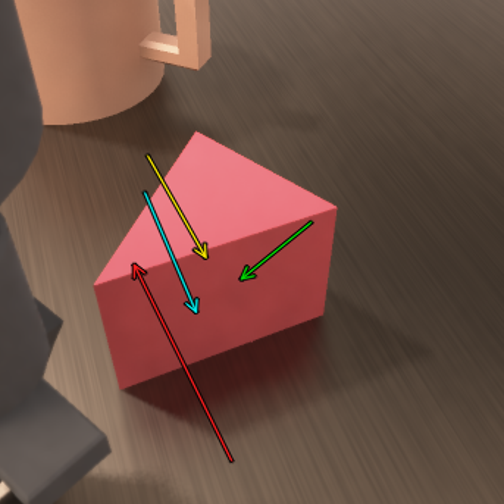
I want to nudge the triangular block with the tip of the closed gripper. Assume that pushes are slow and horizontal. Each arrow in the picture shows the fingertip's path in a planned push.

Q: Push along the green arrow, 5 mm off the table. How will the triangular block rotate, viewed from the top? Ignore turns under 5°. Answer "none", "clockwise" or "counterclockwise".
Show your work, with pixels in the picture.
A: The push goes from [311, 222] to [241, 278].
In the picture, it goes mostly left.
The center of mass is at [215, 260]. Projected to the push's height, it's at [217, 298].
The push's line passes through the center of mass.
Pushing left, through the center of mass, slides it with almost no turn.
Answer: none
